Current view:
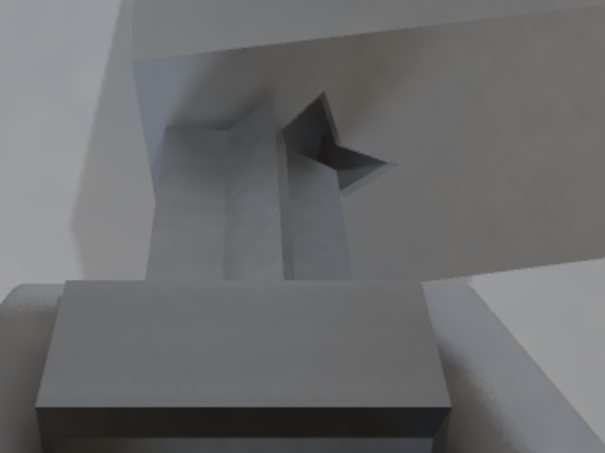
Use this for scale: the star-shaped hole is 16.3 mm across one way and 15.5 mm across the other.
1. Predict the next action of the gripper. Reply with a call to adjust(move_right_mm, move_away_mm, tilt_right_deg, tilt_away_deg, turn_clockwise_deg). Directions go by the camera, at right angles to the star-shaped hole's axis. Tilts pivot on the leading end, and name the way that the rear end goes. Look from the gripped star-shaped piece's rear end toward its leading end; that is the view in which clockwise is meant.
adjust(4.6, 2.5, 5, 0, -5)

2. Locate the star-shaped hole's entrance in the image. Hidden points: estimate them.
[296, 177]

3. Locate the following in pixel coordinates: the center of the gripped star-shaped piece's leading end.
[243, 170]

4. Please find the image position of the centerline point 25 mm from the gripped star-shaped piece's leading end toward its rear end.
[243, 417]

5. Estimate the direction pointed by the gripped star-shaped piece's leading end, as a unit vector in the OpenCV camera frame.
[0.00, -0.49, 0.87]

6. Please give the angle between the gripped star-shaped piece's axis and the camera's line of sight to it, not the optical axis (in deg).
38 deg

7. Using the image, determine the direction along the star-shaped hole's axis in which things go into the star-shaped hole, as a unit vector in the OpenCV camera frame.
[-0.09, -0.48, 0.87]

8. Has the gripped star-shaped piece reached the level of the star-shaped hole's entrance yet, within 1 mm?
Yes

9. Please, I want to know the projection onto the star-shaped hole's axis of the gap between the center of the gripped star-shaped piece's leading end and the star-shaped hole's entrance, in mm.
0.8 mm

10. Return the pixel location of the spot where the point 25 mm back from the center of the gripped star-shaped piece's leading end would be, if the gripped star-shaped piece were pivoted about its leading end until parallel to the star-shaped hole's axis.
[278, 414]

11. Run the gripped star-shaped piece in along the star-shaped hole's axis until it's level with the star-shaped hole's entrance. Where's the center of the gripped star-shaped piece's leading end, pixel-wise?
[242, 165]

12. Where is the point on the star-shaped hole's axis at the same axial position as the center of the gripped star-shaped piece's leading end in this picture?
[297, 183]
